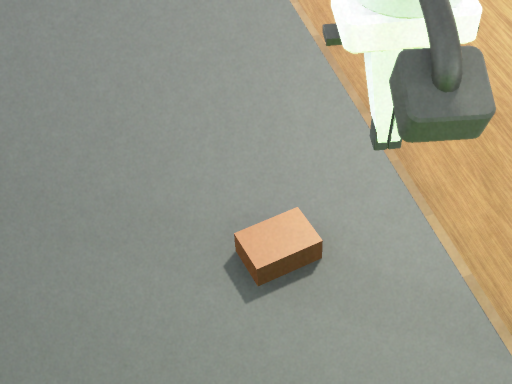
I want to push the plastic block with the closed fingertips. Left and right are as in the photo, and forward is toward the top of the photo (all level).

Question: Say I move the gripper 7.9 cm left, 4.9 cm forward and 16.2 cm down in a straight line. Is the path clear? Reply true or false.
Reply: false
